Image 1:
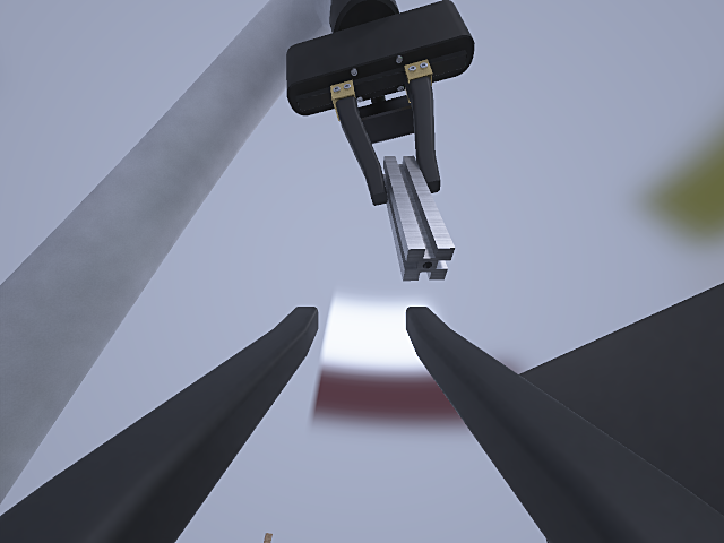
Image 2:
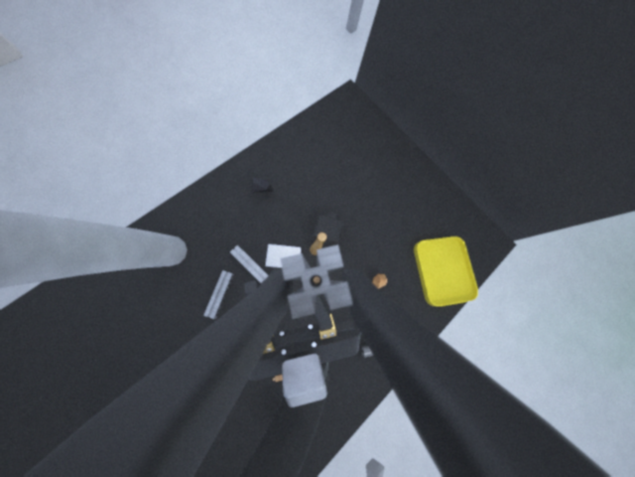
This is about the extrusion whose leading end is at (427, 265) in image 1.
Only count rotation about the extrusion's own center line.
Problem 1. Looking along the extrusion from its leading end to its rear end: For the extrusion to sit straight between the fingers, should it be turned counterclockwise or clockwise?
Counterclockwise
